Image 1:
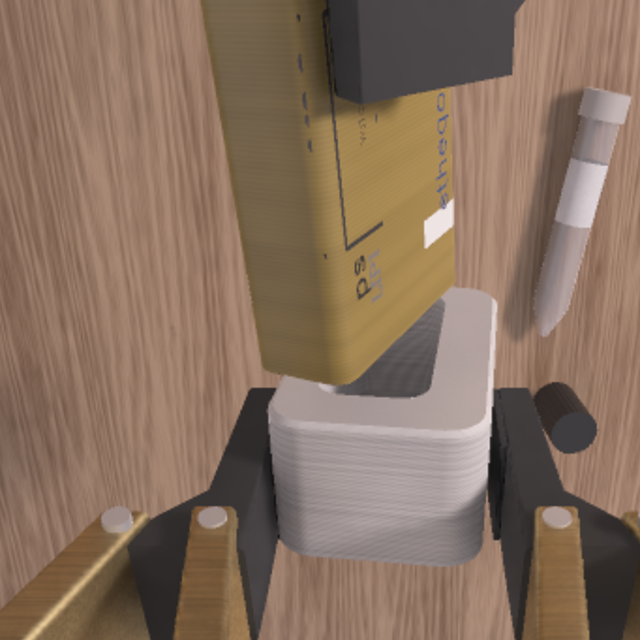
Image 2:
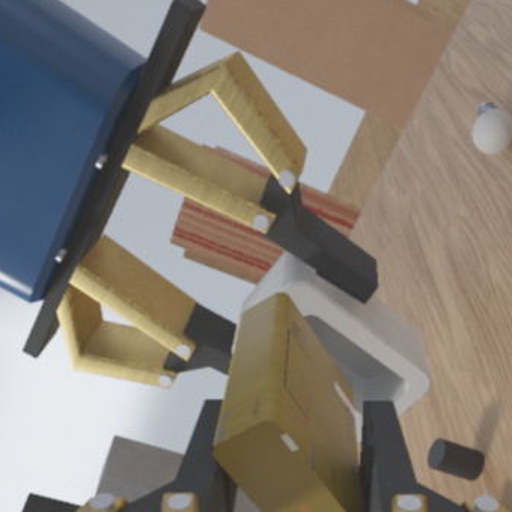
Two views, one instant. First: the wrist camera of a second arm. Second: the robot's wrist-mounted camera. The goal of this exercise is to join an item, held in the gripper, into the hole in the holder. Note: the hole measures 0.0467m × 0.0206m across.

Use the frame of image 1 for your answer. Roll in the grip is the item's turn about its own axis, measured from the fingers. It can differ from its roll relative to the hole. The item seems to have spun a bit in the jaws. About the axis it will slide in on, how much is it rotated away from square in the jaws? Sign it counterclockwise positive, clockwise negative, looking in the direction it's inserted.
32°
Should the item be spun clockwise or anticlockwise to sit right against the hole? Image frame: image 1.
anticlockwise
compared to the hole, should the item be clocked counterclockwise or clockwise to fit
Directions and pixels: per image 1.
counterclockwise
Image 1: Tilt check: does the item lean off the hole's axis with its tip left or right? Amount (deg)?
4° right
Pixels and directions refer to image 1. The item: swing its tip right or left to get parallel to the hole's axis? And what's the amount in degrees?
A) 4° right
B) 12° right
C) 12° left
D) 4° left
D
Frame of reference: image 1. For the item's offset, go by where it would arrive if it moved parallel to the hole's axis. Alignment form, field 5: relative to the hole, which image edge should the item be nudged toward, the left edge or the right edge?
Right edge
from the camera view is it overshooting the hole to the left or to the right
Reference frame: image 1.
to the left
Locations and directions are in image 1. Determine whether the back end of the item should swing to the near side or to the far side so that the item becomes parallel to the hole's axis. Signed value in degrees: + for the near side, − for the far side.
-2
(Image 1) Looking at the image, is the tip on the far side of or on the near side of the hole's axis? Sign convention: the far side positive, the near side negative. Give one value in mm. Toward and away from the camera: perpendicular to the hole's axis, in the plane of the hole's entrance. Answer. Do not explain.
-18.9
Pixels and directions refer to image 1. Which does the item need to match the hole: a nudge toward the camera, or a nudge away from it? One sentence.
It needs a nudge away from the camera.
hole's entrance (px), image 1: [387, 338]
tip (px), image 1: [366, 320]
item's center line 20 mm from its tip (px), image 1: [356, 206]
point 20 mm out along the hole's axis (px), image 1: [387, 241]
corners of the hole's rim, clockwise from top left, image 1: [356, 291], [447, 295], [428, 400], [312, 392]
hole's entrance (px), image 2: [342, 369]
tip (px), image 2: [298, 356]
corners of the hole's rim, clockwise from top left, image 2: [307, 309], [414, 386], [373, 422], [268, 352]
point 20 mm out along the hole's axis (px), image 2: [344, 404]
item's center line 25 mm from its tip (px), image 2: [296, 399]
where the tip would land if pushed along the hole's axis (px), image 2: [299, 335]
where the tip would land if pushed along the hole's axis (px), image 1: [367, 384]
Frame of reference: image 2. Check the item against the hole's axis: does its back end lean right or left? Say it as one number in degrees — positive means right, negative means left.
0
